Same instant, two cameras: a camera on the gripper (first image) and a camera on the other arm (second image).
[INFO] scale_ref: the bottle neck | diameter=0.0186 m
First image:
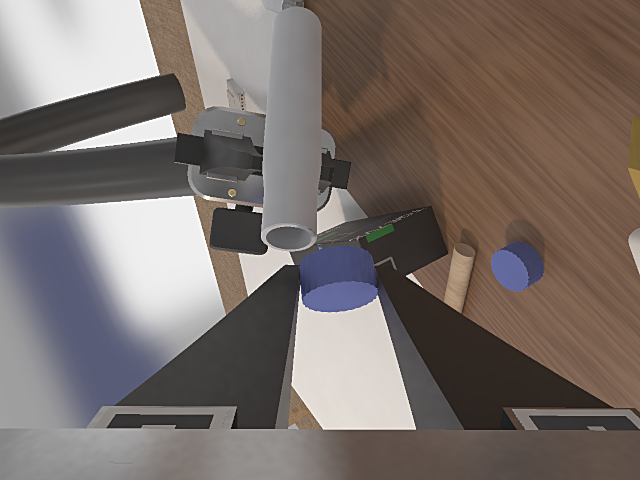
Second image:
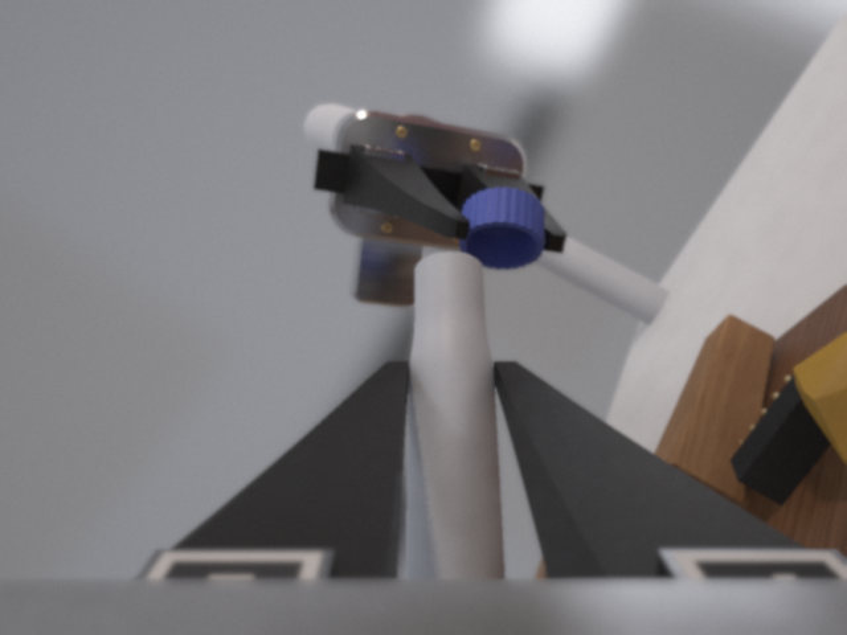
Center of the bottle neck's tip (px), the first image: [288, 238]
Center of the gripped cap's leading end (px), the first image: [335, 264]
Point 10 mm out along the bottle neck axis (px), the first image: [287, 265]
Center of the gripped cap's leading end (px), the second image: [501, 247]
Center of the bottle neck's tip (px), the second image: [448, 269]
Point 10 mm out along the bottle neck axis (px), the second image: [448, 238]
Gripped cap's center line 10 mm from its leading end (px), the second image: [502, 218]
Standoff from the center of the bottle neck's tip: 9.1 mm
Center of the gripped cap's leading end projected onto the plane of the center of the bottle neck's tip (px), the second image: [502, 275]
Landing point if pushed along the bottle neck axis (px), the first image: [335, 239]
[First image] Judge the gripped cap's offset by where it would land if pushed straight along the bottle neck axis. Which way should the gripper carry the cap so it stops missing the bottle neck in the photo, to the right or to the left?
It should carry it to the left.
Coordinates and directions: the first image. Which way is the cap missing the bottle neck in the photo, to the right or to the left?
It's missing it to the right.
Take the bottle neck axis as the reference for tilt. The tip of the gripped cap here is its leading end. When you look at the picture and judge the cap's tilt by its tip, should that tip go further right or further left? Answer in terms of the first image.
The tip should go further right.
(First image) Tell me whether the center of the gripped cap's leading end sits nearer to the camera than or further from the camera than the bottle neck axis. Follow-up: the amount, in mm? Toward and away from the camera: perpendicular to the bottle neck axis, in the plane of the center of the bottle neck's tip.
0.4 mm further
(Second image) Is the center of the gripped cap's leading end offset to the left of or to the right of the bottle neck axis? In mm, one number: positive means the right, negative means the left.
+14.8
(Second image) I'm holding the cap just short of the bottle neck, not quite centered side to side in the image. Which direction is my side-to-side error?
Rightward.
